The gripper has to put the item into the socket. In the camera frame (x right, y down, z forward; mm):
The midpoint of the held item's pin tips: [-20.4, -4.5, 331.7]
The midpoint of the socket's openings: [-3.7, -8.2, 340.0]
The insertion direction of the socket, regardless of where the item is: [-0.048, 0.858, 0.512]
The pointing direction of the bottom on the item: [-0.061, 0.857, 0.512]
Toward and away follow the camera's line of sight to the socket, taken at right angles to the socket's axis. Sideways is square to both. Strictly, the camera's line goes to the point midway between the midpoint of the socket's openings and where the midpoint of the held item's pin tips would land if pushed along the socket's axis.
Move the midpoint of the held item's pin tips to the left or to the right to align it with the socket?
Right
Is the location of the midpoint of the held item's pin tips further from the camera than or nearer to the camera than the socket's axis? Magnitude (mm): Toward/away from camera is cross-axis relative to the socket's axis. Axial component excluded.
8.7 mm nearer
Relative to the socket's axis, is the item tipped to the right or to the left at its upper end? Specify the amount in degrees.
1 degree right
